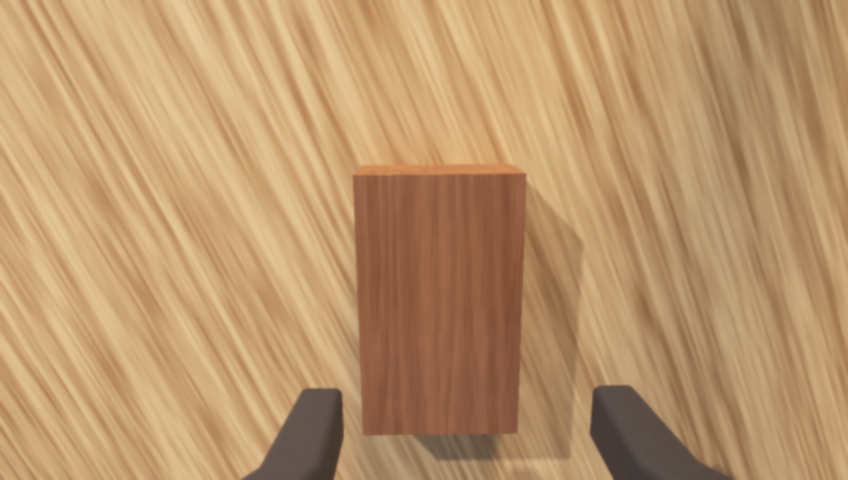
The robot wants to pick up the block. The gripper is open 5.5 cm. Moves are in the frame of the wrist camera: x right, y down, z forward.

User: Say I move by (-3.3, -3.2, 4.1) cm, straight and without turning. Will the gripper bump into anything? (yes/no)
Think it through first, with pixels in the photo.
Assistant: Path of the gripper's tip: (467, 414) to (345, 261)
Height above the table: 6.1 cm to 1.4 cm
After 4.7 cm, a finger hits the block at (493, 312).
Answer: yes

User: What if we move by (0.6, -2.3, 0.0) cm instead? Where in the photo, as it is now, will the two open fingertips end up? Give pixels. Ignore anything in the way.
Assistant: (370, 311) and (617, 309)

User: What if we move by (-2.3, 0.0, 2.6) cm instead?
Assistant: (272, 384) and (476, 382)
